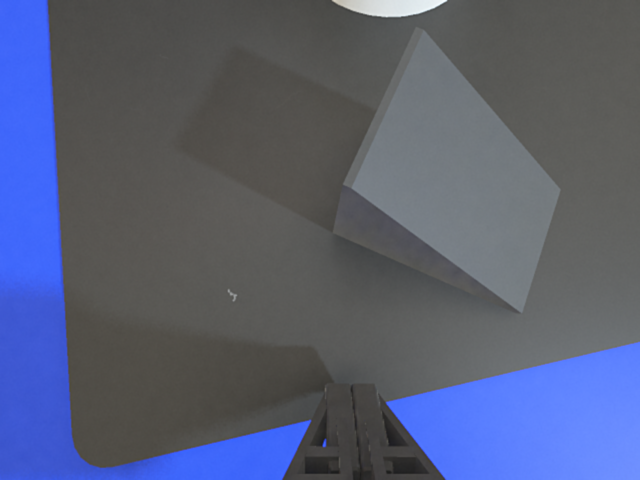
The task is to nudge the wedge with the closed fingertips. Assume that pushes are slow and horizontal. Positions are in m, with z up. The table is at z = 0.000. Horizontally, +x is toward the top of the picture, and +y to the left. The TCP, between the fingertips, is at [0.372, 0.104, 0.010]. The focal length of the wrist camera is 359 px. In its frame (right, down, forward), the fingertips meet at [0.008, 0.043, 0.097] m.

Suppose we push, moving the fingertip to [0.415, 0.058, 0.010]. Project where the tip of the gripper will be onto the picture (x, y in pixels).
[498, 245]

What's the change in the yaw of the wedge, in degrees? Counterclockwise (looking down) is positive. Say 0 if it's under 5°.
30

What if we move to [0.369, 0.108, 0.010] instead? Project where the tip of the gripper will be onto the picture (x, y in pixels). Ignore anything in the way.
[334, 410]

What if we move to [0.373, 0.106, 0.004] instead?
[339, 391]

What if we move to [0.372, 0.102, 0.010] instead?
[356, 397]

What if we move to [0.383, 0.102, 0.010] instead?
[354, 355]

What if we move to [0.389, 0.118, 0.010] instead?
[298, 334]
